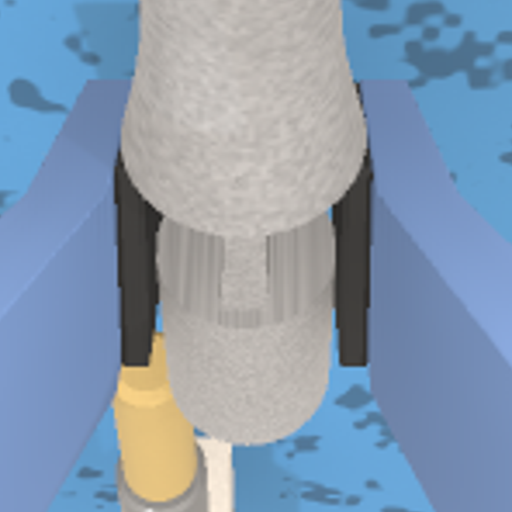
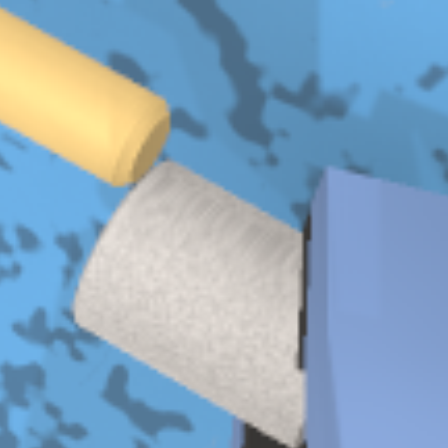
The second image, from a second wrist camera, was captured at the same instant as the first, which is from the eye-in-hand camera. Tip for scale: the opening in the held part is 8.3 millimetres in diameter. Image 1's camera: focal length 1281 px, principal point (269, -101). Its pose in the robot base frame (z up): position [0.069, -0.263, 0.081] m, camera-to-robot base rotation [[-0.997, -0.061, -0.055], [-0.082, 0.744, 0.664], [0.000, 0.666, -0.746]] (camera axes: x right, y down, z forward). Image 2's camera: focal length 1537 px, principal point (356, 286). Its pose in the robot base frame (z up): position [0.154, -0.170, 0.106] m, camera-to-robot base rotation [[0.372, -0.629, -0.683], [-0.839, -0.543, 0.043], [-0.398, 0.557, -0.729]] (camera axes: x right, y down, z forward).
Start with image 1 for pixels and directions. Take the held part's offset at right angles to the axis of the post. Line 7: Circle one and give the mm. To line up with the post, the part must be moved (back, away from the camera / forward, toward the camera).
Back, away from the camera, 2 mm
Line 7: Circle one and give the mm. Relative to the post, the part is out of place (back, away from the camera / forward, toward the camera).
Forward, toward the camera, 2 mm
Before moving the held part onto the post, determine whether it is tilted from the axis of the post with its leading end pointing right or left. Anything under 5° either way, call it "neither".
neither
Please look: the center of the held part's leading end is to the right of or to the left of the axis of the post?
Right
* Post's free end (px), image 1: (147, 362)
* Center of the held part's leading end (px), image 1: (248, 367)
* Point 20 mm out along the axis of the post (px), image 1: (132, 247)
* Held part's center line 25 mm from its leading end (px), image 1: (245, 219)
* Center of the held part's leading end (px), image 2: (123, 241)
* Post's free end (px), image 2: (151, 149)
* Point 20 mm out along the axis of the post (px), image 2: (369, 272)
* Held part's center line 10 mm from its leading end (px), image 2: (226, 300)
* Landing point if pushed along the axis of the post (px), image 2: (122, 240)
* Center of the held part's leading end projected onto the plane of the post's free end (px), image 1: (248, 368)
